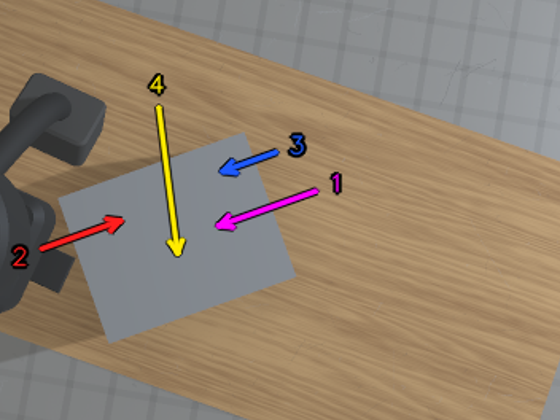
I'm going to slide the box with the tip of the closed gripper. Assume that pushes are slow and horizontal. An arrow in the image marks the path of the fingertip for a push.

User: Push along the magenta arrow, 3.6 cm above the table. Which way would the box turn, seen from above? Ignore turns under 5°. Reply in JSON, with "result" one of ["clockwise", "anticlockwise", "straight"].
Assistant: {"result": "straight"}
